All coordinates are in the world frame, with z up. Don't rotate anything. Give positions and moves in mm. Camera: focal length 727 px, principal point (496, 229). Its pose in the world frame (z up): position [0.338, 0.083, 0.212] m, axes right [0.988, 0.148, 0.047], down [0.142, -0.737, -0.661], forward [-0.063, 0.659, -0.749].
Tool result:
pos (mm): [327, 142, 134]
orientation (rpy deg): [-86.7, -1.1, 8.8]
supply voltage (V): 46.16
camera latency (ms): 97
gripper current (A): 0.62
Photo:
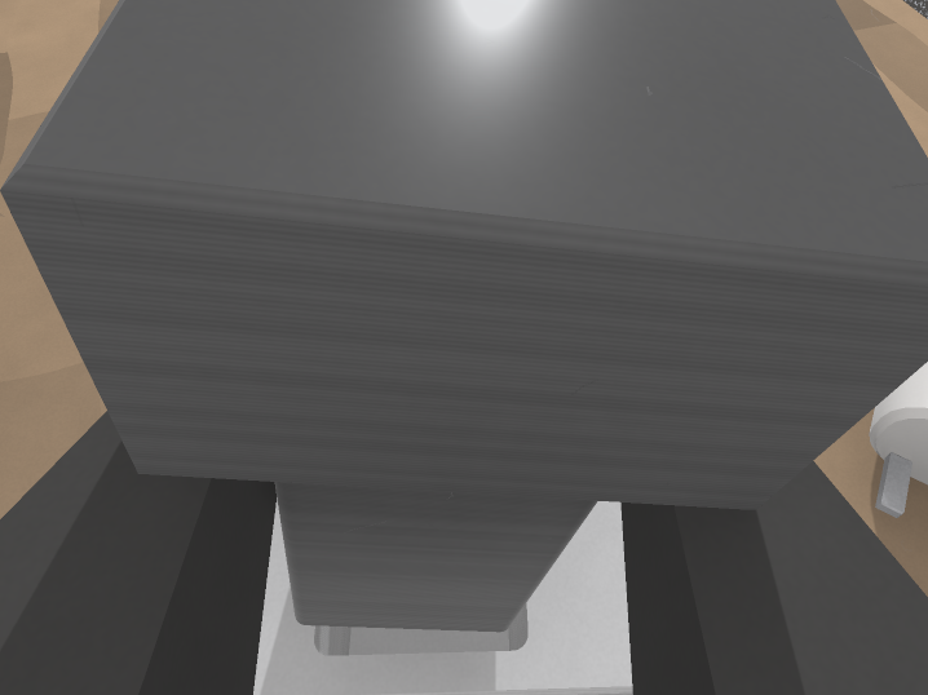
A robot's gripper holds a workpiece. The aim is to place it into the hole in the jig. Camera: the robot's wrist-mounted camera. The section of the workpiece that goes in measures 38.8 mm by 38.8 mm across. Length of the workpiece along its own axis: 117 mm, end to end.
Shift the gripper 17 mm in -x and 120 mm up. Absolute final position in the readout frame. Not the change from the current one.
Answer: [310, 142, 254]
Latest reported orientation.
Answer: [-86.7, -1.1, 8.8]
